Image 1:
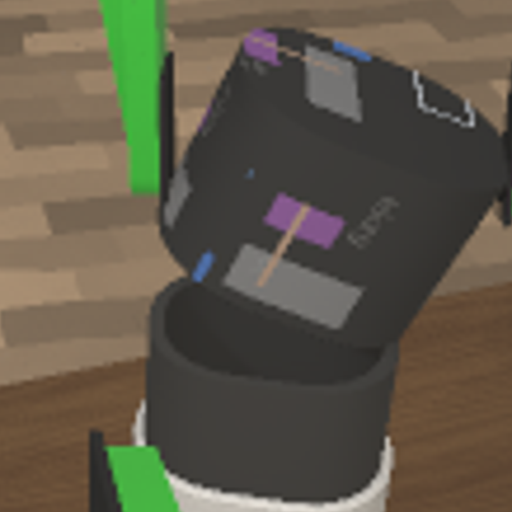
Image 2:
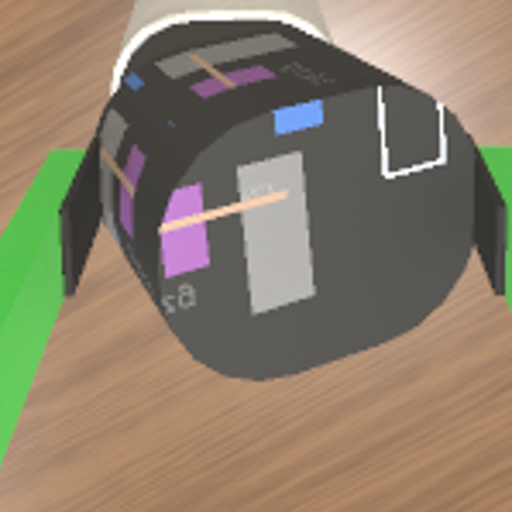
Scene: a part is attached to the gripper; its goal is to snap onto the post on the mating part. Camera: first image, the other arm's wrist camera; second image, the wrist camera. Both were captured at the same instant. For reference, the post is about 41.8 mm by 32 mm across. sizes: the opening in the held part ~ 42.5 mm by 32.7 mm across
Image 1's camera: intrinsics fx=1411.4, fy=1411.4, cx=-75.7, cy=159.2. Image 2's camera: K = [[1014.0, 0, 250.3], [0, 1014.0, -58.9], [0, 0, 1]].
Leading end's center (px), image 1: (281, 261)
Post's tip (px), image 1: (272, 327)
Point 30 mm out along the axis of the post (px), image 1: (287, 178)
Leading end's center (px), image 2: (233, 146)
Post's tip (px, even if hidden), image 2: (230, 150)
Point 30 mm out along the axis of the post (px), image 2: (233, 234)
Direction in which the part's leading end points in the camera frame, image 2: [-0.38, -0.14, 0.91]
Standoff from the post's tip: 10.4 mm
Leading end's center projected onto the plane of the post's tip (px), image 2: (232, 122)
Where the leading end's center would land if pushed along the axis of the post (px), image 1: (276, 310)
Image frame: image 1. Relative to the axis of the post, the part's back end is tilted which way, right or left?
Right
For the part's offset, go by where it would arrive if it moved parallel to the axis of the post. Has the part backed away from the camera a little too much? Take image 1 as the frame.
Yes
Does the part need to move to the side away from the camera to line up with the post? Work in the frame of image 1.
No
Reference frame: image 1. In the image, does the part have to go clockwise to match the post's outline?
Yes.
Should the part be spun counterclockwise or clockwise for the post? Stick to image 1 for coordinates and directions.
Clockwise
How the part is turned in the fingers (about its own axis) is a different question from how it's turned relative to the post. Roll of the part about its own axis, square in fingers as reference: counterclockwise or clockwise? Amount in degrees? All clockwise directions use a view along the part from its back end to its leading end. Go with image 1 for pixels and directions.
Counterclockwise, 5°
